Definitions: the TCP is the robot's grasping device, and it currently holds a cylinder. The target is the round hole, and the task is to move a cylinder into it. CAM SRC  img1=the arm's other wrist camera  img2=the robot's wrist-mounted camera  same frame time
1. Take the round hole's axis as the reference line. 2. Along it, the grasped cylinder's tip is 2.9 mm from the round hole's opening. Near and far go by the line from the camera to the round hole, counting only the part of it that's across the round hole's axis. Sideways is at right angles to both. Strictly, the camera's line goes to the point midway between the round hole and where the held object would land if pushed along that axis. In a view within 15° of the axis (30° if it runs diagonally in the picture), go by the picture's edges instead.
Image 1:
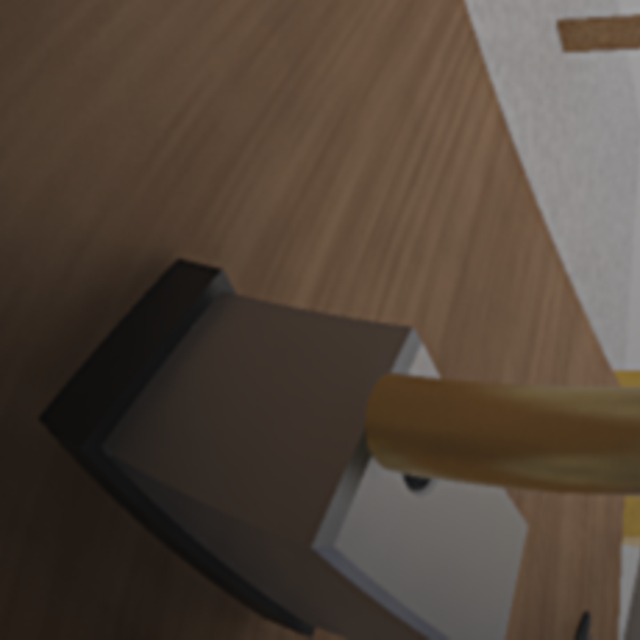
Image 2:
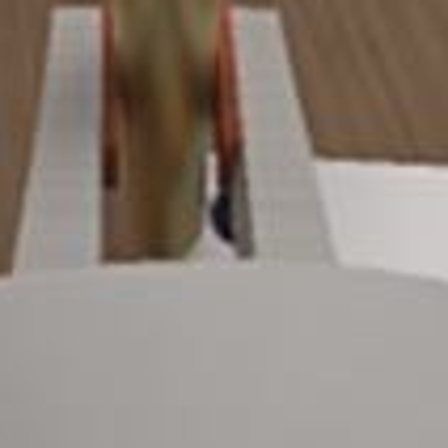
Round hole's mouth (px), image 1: (423, 449)
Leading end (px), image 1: (394, 422)
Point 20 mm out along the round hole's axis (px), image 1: (557, 467)
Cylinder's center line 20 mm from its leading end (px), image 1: (546, 439)
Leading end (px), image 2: (166, 224)
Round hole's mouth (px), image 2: (248, 213)
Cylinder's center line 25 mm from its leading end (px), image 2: (166, 150)
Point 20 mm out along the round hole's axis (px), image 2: (262, 157)
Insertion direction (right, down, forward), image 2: [0.00, 0.61, 0.79]
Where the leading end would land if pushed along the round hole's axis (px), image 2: (165, 231)
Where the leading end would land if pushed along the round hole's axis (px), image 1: (374, 418)
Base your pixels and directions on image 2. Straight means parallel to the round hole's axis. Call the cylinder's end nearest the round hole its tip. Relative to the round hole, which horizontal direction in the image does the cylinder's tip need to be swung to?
Left
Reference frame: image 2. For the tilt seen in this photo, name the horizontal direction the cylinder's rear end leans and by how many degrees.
Left, 3°
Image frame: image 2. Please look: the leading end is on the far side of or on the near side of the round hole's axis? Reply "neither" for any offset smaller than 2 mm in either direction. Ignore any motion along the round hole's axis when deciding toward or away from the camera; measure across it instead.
Near side
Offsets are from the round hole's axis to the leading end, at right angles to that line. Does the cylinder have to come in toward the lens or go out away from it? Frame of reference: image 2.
out
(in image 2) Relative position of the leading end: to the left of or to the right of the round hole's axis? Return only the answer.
Left
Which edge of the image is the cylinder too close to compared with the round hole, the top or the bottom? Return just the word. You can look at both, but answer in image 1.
top
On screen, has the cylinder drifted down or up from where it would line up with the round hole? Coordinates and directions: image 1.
Up
